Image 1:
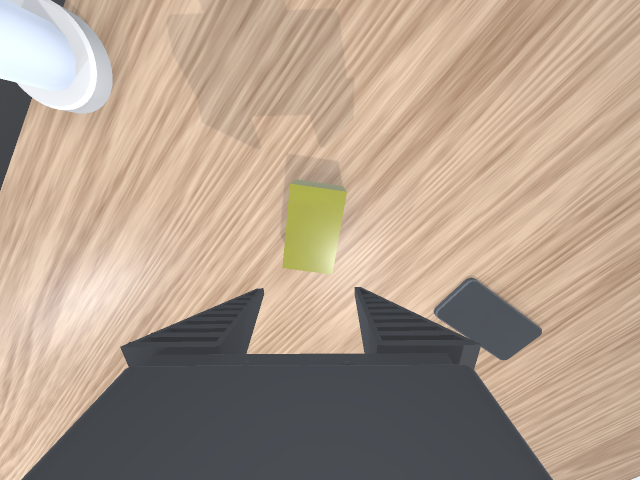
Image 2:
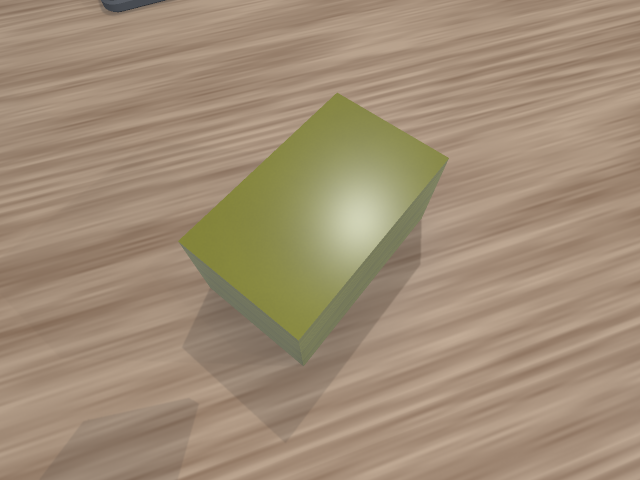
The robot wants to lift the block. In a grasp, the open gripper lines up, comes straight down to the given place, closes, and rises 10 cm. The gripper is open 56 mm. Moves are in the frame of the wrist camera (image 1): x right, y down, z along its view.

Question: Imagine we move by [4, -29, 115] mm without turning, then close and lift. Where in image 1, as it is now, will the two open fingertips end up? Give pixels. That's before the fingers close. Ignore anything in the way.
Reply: [292, 242] and [341, 241]

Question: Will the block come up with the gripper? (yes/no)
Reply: no
